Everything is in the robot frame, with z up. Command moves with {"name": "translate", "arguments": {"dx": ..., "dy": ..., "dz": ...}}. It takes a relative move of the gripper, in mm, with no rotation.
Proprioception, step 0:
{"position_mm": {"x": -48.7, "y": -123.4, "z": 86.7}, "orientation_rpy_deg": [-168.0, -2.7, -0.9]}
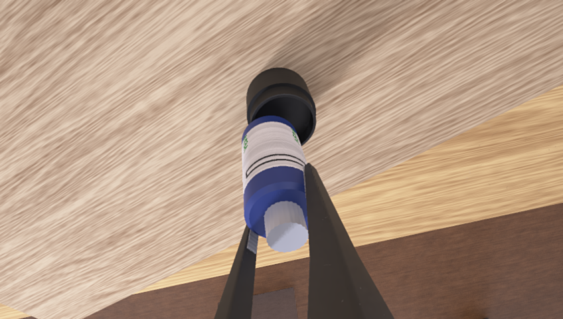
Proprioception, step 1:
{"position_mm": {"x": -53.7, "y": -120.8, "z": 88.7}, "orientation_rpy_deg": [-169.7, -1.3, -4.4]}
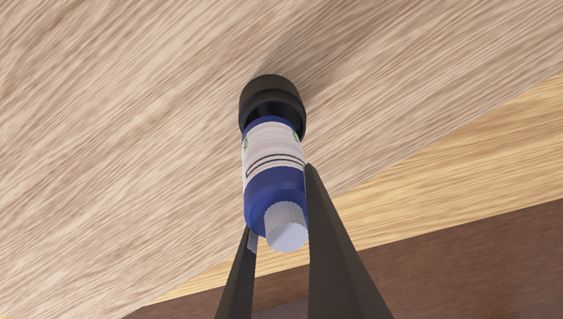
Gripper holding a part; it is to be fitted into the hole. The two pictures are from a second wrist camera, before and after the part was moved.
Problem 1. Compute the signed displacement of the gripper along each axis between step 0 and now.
{"x": -5.0, "y": 2.6, "z": 2.0}
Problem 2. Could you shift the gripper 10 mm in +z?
{"name": "translate", "arguments": {"dx": 0.0, "dy": 0.0, "dz": 10.0}}
